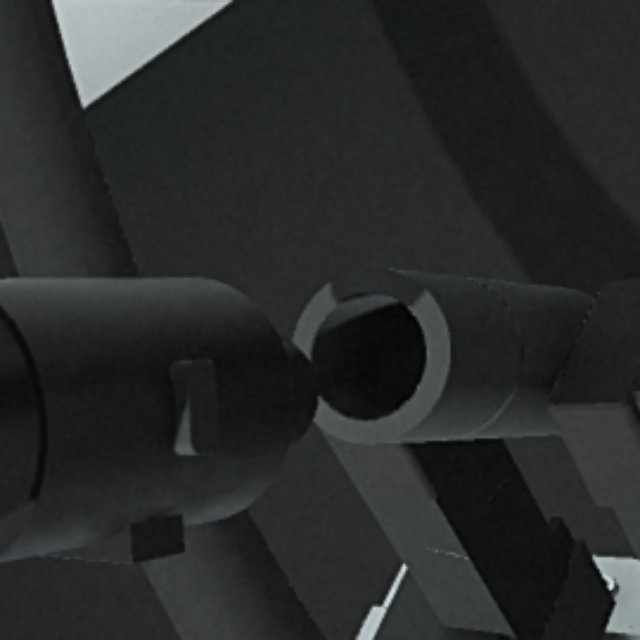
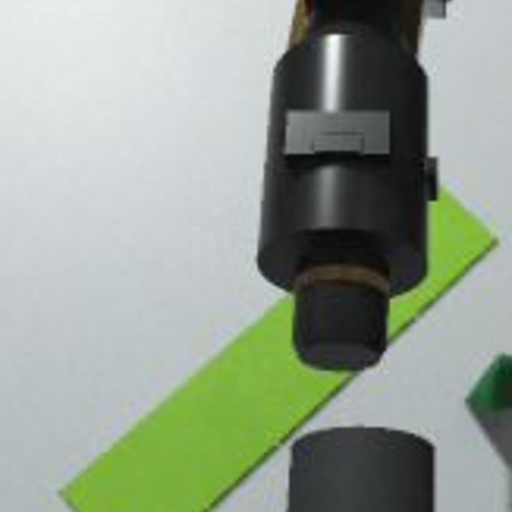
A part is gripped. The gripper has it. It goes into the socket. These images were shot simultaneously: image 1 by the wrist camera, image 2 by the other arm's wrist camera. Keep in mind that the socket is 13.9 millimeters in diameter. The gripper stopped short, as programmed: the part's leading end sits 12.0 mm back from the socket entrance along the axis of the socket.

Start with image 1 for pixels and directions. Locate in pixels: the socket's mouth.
(365, 356)

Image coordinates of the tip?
(273, 392)

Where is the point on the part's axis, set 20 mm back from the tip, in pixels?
(147, 405)

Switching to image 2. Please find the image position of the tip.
(339, 358)

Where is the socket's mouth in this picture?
(363, 450)

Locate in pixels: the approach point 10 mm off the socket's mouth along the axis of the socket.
(366, 382)

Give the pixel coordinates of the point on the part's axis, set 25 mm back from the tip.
(346, 199)

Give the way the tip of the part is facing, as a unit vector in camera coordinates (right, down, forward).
[0.00, 0.91, -0.40]

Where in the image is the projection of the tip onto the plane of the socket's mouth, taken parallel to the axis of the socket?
(335, 441)

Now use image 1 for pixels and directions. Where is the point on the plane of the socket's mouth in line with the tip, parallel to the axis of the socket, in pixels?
(338, 392)

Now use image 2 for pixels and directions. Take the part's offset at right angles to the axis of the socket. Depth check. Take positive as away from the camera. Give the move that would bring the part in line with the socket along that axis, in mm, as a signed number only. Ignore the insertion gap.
+3.4

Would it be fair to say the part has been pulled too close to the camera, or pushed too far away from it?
pulled

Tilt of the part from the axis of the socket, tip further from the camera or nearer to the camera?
Further

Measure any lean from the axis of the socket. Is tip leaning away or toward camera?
away

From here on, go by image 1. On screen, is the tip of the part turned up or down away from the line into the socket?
up

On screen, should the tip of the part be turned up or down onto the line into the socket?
down

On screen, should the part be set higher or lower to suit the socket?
higher
